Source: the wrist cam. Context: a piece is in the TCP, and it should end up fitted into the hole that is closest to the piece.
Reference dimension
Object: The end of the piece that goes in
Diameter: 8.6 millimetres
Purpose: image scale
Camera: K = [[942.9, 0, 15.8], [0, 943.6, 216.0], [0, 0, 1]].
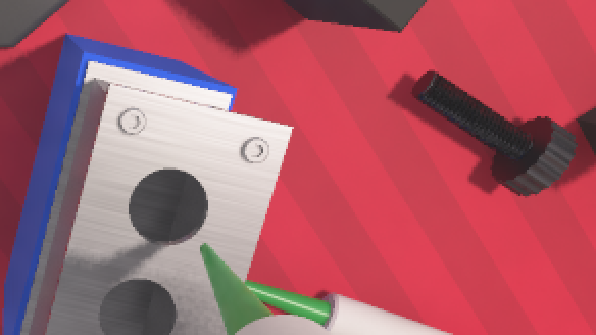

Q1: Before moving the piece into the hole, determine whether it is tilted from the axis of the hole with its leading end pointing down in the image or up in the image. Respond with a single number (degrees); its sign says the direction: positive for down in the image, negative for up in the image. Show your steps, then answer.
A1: Leading end at (204,248)
30 mm back along its center line: (242,312)
If it were straight, that would be at (246,307)
The difference has a component of 5.6 px down in the image
At about 6.78 px/mm, that's 5.6 / 6.78 = 0.8 mm
Its back end leans asin(0.8 / 30) = 2° that way, so its leading end points up in the image
Answer: -2
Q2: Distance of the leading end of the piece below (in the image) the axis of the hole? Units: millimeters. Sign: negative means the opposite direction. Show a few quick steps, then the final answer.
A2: Leading end at (204,248), hole at (168,207)
Gap along the axis ≈ 14.0 mm
Pushed straight in, it lands at (189,227)
Its miss has a component of 19.9 px down in the image
Scale that way ≈ 5.26 px/mm
Offset = 19.9 / 5.26 = 3.8 mm
Answer: 3.8
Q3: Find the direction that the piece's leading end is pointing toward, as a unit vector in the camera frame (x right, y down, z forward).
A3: [0.01, -0.27, 0.96]
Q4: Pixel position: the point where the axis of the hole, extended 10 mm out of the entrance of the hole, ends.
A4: (177,220)
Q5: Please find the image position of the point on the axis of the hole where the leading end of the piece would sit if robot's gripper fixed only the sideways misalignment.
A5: (181,226)
